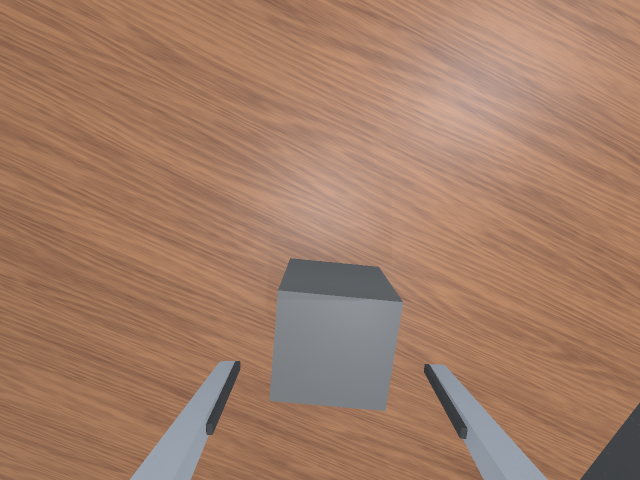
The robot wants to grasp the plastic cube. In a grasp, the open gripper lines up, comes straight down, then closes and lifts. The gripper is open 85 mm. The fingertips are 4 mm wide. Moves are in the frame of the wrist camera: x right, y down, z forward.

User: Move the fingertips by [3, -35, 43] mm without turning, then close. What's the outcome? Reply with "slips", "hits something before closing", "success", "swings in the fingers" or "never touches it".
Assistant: success
